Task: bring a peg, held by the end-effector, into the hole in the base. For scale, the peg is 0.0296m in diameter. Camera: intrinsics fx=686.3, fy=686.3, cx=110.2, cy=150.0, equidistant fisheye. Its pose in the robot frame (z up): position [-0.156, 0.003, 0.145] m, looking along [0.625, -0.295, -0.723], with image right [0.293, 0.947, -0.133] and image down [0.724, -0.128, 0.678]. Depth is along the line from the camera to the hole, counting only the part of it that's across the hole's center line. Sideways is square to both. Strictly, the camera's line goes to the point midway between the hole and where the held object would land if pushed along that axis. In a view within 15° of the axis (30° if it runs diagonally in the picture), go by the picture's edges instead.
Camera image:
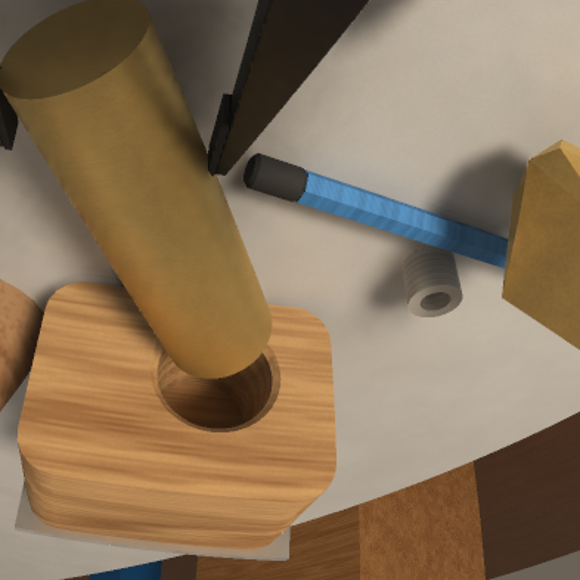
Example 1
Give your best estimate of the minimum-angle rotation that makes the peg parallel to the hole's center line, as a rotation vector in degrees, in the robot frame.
[0, -1, -25]

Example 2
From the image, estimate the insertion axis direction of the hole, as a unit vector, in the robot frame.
[0.94, -0.34, 0.00]

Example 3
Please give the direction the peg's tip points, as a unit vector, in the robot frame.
[1.00, 0.09, -0.01]

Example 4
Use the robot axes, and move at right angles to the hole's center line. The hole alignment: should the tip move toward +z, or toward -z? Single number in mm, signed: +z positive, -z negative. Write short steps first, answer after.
Move to the right ≈ 3.4 mm, along [0.33, 0.91, 0.24]
Move further from the camera ≈ -4.3 mm, along [0.08, 0.23, -0.97]
z: 3.4 × 0.24 + -4.3 × -0.97 = 5.0 mm
So: +5.0

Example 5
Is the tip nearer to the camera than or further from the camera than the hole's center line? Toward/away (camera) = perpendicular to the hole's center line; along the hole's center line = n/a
further

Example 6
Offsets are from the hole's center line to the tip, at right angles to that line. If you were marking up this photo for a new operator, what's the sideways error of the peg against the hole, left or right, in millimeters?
Left, 3.4 mm

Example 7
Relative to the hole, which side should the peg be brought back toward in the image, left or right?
Right

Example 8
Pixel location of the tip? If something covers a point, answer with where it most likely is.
[218, 330]

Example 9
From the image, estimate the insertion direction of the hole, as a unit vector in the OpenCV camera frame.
[-0.05, 0.72, 0.69]

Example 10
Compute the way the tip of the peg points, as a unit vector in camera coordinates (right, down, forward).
[0.38, 0.70, 0.60]

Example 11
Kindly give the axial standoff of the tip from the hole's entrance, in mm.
14.6

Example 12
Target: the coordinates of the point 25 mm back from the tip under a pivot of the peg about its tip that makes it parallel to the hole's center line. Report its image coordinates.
[236, 275]
